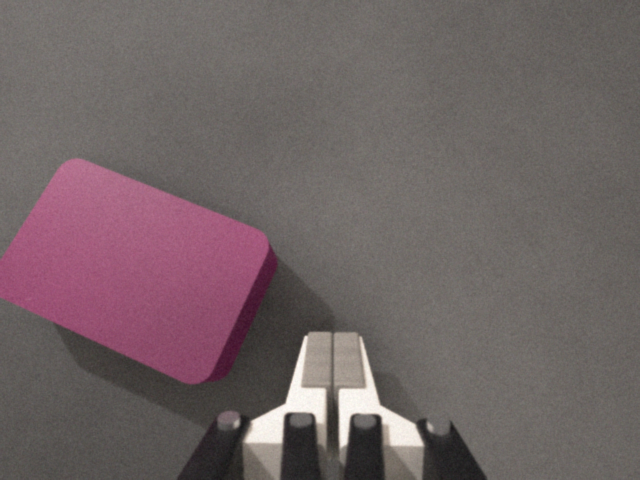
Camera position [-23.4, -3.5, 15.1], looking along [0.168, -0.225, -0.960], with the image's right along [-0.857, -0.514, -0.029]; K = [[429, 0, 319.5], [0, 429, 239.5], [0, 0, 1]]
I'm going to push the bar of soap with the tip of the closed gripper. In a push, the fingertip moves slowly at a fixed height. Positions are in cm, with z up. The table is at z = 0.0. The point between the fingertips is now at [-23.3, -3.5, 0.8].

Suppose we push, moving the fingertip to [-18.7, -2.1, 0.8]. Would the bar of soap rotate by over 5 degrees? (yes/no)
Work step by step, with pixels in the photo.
The push goes from [333, 363] to [190, 326].
In the photo, it goes mostly left.
The center of mass is at [145, 270]. Projected to the push's height, it's at [149, 272].
The push's line passes below the center of mass.
Pushing left, below the center of mass, turns it clockwise.
Answer: yes
